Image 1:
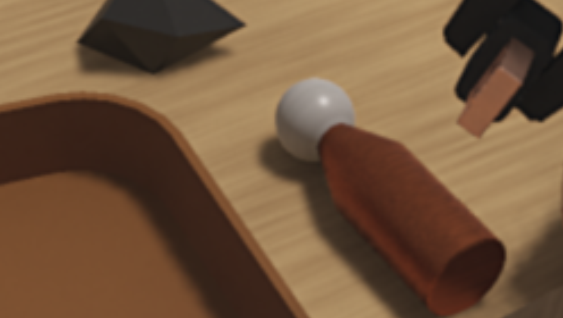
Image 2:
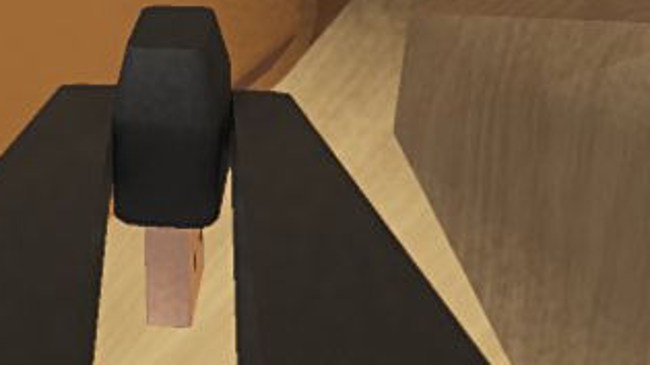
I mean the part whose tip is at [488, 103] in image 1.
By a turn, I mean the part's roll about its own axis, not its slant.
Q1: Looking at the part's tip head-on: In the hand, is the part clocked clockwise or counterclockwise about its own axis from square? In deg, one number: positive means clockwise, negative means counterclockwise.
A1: -6

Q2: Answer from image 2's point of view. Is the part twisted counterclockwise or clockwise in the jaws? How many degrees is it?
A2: 6 degrees clockwise

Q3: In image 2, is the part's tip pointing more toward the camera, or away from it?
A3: away

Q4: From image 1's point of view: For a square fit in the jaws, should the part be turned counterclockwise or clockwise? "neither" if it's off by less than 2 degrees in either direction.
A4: clockwise

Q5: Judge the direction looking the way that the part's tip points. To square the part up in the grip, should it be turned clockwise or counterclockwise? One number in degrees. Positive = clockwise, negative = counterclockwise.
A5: -6
